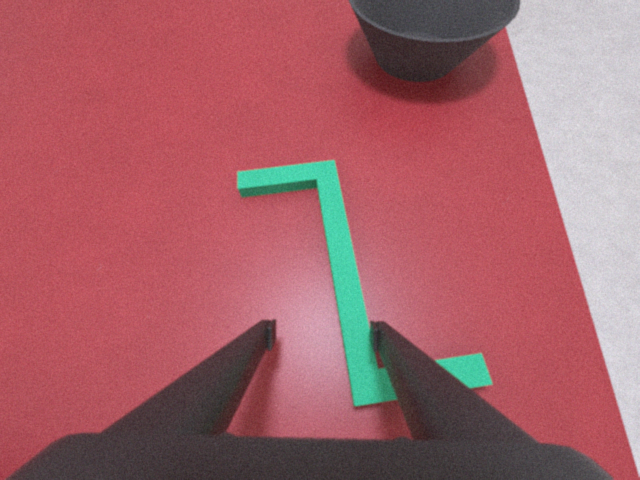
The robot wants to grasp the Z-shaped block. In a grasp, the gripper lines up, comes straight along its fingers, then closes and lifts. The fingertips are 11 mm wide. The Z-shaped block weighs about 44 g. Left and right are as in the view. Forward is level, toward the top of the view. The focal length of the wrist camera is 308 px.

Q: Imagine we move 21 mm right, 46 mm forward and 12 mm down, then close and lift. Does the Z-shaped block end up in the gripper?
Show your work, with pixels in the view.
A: Open fingertips: (316, 258) and (394, 258)
Their height above the table: 12 mm
Way in: clear.
The fingers overlap it by 2 mm from their tips.
Width at the pads: 16 mm
Once gripped, the pads press on it about 15° from head-on.
Weight: about 44 g
Center of mass: (342, 263)
The pads can hold that.
Answer: Yes.

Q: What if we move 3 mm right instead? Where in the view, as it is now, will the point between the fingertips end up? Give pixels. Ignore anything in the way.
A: (328, 330)

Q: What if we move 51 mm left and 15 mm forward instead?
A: (230, 302)
